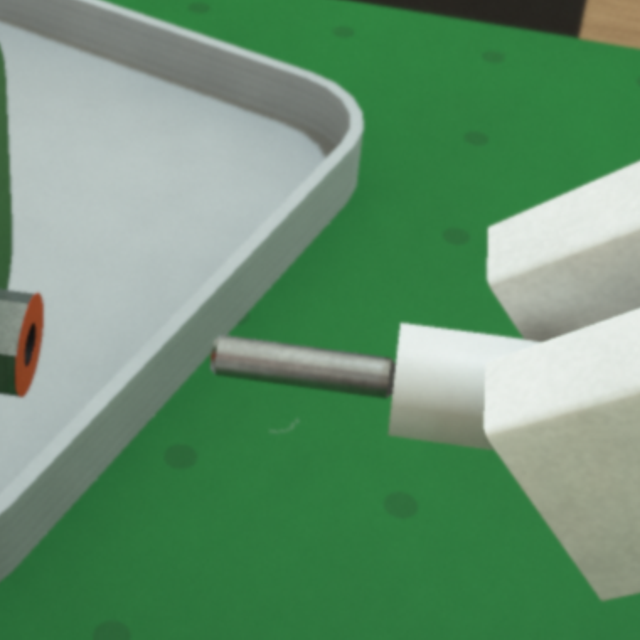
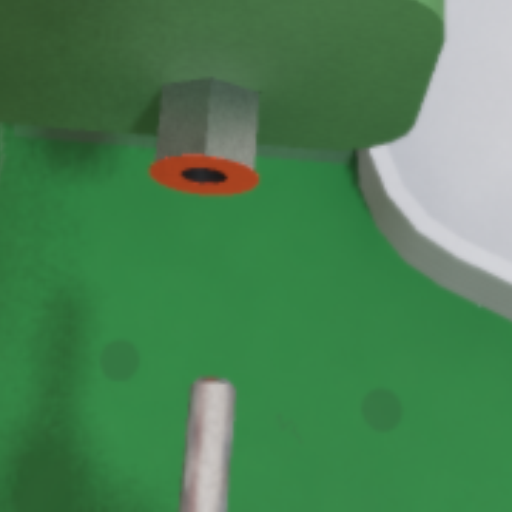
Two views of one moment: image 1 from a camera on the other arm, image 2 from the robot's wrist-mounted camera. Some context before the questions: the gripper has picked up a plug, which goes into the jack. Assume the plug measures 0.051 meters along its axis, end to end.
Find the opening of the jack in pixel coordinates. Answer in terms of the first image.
[29, 344]
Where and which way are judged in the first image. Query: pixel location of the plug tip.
[212, 354]
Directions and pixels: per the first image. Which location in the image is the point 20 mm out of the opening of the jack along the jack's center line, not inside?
[229, 373]
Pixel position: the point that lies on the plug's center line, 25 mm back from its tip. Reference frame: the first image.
[467, 389]
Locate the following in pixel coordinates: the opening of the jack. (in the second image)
[204, 175]
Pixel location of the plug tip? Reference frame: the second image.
[213, 381]
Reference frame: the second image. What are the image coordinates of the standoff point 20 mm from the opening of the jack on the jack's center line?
[185, 404]
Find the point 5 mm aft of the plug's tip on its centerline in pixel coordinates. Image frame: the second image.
[208, 443]
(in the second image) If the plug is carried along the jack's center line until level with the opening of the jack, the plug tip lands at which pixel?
[228, 177]
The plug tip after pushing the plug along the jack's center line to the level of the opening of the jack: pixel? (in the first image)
[35, 329]
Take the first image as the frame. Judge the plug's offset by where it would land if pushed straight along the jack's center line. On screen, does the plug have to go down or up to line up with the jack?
Down
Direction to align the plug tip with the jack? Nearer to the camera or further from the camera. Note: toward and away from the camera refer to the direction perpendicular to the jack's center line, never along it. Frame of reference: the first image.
Nearer
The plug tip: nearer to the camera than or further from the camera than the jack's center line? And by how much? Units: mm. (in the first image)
Further, 1.6 mm
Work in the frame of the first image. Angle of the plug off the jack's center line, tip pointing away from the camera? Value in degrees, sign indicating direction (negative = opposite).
+2
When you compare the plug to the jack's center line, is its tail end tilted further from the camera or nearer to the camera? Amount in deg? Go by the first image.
Nearer, 2°
